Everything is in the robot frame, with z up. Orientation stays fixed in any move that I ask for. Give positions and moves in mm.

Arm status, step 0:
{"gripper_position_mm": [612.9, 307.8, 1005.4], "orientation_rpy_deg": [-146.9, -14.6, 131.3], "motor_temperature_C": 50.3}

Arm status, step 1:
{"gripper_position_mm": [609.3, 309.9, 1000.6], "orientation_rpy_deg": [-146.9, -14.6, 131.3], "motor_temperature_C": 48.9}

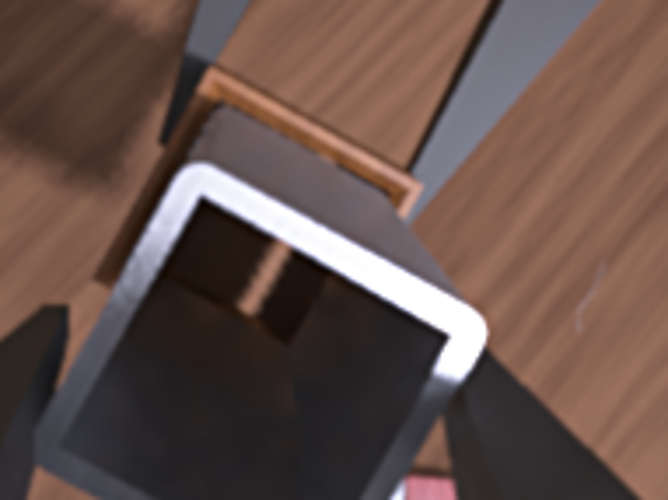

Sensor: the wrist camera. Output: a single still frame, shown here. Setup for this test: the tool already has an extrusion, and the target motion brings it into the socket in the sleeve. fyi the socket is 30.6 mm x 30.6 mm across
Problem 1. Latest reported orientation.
[-146.9, -14.6, 131.3]

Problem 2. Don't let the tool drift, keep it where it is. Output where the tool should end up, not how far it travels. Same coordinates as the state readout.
[609.3, 309.9, 1000.6]

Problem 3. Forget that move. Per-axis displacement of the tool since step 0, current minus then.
[-3.6, 2.1, -4.8]

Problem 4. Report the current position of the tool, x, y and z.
[609.3, 309.9, 1000.6]
